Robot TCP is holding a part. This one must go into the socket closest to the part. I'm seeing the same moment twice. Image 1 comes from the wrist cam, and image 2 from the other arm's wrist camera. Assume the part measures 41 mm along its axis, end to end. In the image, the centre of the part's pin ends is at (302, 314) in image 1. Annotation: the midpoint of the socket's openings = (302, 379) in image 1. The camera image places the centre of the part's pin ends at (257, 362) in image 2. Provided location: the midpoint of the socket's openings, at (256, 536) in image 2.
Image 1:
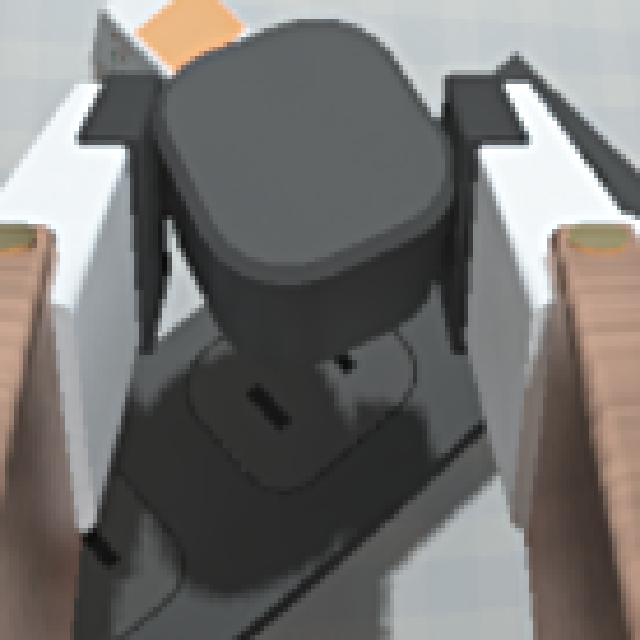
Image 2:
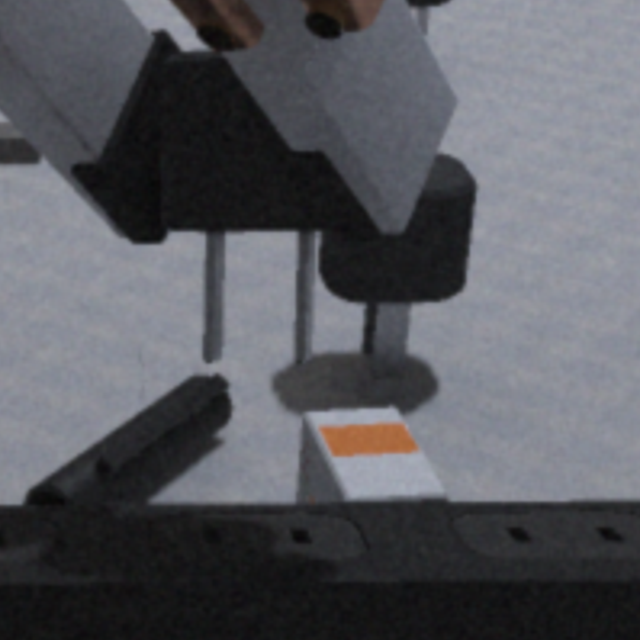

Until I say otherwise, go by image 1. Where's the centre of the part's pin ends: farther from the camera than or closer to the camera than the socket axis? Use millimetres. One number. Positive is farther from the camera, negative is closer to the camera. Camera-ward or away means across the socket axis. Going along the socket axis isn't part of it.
1
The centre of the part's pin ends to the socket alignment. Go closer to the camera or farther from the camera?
closer
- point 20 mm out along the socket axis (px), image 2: (261, 397)
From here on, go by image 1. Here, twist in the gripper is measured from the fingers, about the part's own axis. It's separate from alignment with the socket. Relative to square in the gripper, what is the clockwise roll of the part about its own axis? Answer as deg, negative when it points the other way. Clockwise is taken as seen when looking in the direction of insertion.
-26
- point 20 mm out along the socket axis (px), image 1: (318, 339)
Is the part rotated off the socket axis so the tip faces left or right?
right
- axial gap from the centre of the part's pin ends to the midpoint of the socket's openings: 24 mm
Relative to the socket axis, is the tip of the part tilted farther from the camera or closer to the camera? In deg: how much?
closer, 5°
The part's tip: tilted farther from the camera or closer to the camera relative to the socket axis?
closer
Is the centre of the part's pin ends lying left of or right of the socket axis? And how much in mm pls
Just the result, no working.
left, 3 mm
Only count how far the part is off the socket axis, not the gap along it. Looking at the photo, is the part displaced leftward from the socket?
Yes
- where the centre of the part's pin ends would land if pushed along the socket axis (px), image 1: (285, 365)
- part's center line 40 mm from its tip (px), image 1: (302, 137)
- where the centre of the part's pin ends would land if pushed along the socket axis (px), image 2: (251, 530)
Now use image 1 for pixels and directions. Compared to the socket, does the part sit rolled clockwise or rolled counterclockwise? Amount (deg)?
clockwise, 16°
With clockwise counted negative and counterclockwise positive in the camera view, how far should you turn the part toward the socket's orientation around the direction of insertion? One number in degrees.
+16°
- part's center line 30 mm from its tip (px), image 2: (263, 138)
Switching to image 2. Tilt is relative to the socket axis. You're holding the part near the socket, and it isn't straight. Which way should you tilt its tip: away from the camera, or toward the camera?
away
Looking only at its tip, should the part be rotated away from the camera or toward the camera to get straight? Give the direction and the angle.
Away from the camera, 9°
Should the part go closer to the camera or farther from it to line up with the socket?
Closer
